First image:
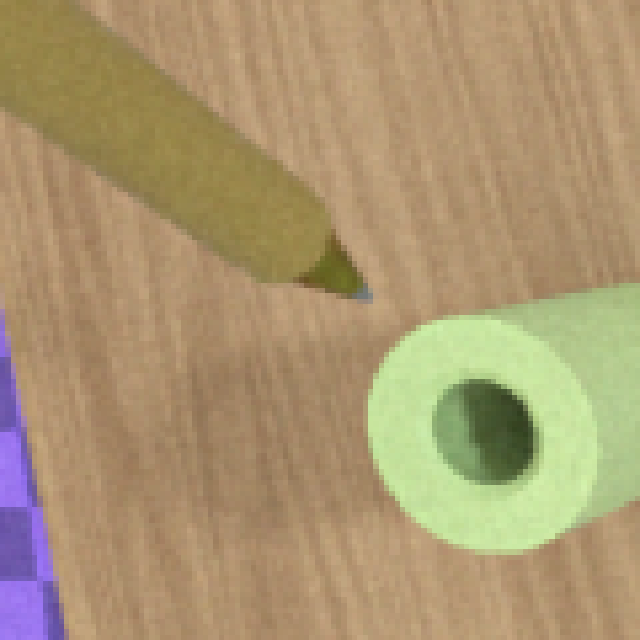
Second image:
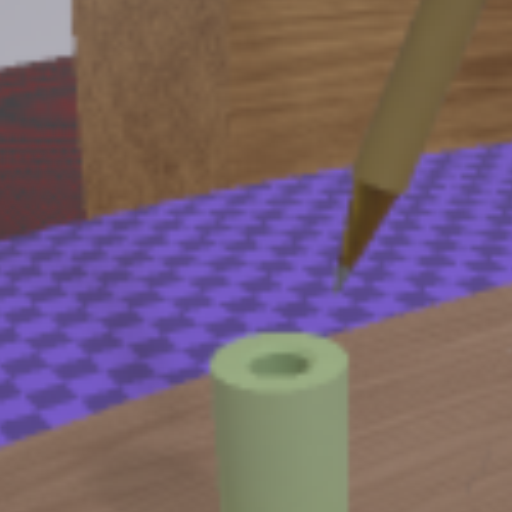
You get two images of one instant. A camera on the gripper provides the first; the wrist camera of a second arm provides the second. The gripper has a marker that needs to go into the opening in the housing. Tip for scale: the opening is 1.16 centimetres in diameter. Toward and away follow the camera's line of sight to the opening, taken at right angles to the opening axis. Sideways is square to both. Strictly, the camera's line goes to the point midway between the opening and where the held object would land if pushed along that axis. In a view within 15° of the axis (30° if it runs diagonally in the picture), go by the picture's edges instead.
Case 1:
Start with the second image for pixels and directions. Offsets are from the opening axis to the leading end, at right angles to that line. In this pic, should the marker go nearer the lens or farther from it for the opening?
Nearer
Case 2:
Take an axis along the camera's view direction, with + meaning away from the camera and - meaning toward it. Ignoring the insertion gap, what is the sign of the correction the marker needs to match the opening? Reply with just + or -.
-
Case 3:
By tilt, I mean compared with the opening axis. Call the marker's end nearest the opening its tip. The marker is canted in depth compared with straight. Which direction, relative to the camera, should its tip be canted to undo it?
Away from the camera
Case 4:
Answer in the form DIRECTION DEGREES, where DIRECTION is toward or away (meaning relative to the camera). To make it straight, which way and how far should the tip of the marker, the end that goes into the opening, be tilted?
away 7
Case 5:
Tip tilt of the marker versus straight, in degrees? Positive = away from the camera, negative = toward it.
-7°
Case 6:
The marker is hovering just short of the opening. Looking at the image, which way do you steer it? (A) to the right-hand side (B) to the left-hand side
B
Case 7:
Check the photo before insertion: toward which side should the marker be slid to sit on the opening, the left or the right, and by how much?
The left, 10.7 mm
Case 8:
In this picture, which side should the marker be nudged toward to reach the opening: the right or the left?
It should be nudged toward the left.
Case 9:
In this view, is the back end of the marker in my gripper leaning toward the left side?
No
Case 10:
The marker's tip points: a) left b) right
a
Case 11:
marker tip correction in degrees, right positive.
20
